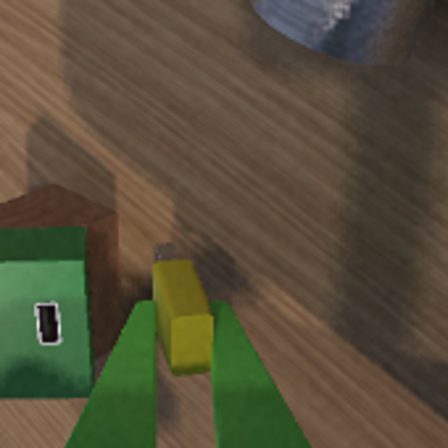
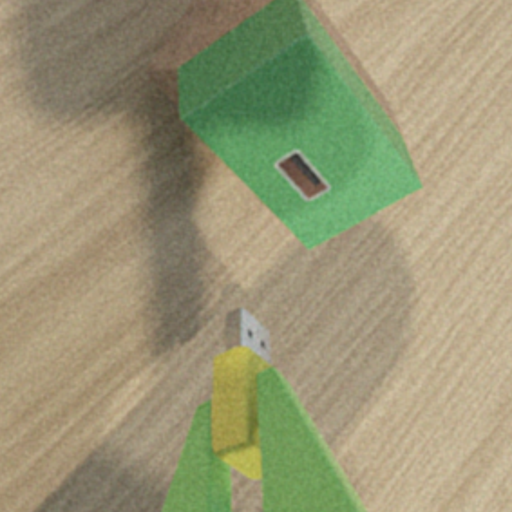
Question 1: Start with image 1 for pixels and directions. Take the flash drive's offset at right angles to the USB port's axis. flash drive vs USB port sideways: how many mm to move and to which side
29.5 mm, left
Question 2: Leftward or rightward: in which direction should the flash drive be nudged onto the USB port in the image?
Leftward
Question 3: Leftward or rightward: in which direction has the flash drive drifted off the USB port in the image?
Rightward
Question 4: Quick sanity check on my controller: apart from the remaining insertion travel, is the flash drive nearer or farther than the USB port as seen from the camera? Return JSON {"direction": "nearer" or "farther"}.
{"direction": "nearer"}
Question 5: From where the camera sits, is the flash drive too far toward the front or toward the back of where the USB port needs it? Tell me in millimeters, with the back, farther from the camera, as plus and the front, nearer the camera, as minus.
-23.9 mm
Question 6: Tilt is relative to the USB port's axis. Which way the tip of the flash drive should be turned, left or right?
It should be turned to the right.
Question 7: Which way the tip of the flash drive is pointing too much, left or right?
It points too much to the left.
